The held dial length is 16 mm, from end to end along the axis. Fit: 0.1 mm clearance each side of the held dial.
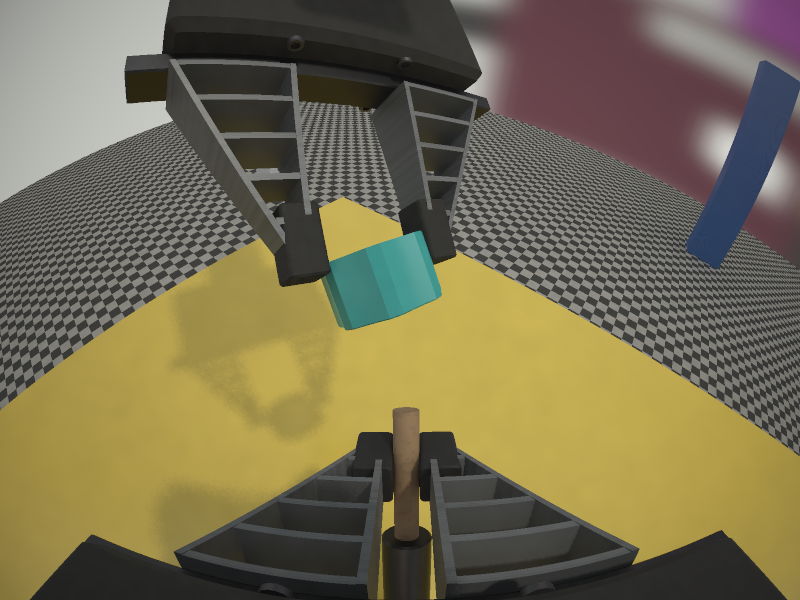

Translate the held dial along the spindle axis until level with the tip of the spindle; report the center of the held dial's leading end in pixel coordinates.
x=392, y=406
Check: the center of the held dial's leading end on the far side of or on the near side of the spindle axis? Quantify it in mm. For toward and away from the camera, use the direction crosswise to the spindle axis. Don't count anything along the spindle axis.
4.4 mm to the far side
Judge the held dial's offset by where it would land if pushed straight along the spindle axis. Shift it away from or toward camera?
Toward
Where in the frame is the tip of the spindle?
x=405, y=409
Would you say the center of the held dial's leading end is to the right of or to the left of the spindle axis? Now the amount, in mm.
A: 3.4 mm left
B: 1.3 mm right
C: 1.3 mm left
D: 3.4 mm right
A
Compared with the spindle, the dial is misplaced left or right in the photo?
Left
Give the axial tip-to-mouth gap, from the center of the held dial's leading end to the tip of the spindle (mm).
24.6
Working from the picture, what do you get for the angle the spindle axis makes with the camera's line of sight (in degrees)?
77
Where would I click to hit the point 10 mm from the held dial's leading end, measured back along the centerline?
x=378, y=272
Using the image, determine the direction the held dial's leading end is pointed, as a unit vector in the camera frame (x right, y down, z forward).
[0.33, 0.94, 0.12]
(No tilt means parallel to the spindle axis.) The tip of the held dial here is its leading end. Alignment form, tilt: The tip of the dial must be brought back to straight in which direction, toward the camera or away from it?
The tip must be brought back 11° toward the camera.
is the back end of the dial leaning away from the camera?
no
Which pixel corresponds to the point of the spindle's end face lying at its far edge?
x=405, y=407
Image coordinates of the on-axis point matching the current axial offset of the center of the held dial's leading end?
x=405, y=308
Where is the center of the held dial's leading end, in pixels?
x=391, y=309
